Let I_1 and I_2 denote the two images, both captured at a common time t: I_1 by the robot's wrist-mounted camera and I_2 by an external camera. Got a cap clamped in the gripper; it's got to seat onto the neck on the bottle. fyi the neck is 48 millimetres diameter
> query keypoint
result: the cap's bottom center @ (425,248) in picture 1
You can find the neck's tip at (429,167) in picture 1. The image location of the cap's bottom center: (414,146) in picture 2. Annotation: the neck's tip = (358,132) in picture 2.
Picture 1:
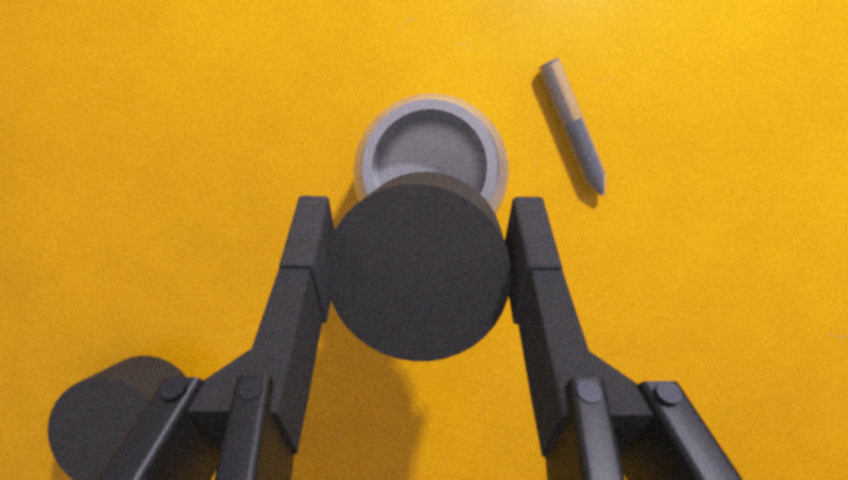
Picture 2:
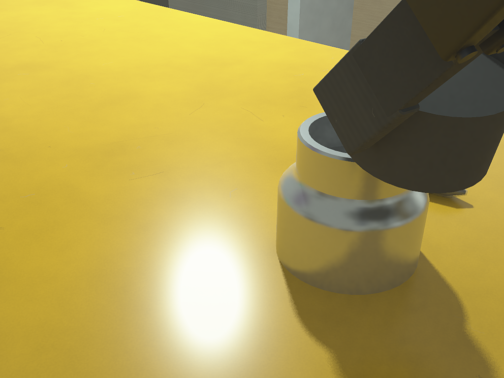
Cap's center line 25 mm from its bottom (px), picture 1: (417,272)
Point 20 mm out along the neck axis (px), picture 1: (428,162)
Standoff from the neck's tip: 5.0 mm

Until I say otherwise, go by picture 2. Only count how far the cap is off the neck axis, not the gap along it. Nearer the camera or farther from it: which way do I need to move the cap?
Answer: Farther from it.

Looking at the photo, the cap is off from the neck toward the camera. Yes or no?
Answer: Yes
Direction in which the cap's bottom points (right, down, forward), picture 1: [0.11, -0.25, 0.96]
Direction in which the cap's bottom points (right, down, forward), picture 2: [-0.06, 0.75, 0.65]

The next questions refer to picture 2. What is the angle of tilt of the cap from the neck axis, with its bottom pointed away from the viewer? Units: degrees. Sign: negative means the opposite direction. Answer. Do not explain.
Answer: 9
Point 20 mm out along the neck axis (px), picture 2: (363,83)
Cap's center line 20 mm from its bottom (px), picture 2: (429,97)
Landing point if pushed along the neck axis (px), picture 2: (412,158)

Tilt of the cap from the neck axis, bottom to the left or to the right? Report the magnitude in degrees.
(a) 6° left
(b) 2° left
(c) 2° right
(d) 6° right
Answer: a

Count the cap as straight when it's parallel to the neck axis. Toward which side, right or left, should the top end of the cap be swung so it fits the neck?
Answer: left
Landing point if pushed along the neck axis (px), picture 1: (426,247)
